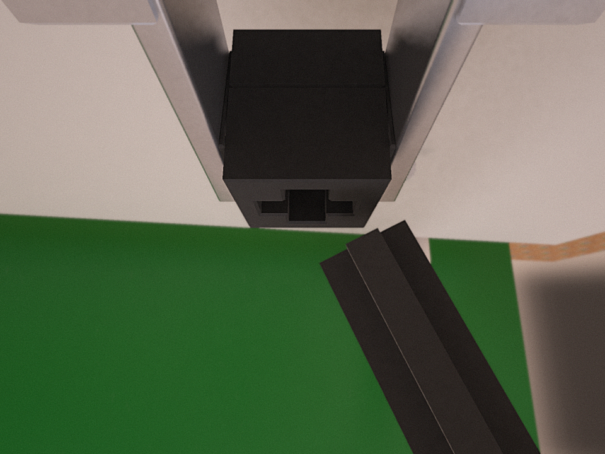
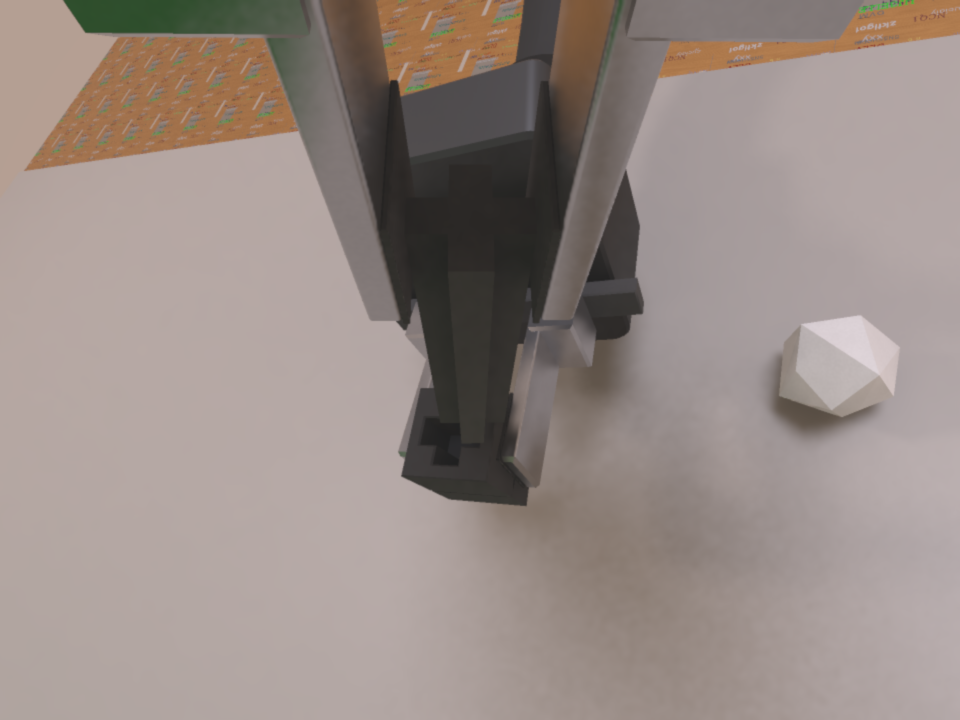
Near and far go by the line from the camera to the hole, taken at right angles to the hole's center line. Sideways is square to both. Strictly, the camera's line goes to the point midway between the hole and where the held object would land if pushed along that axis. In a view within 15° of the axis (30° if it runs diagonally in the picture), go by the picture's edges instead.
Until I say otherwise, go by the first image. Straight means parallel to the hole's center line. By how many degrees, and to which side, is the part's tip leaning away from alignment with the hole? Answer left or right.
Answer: 25 degrees, left
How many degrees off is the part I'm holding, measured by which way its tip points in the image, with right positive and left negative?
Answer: -25°
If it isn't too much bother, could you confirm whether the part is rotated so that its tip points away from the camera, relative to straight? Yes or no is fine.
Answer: No
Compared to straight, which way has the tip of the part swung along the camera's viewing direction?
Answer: Toward the camera
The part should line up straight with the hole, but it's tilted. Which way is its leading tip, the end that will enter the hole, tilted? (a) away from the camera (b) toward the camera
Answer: b
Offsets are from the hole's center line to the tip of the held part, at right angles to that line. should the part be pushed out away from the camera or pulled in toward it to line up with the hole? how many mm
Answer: pushed out away from the camera, 2.2 mm
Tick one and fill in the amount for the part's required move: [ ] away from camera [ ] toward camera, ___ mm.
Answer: Away from camera, 2.2 mm
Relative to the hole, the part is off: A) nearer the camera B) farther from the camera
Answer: A
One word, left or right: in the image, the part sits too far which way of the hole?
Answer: right
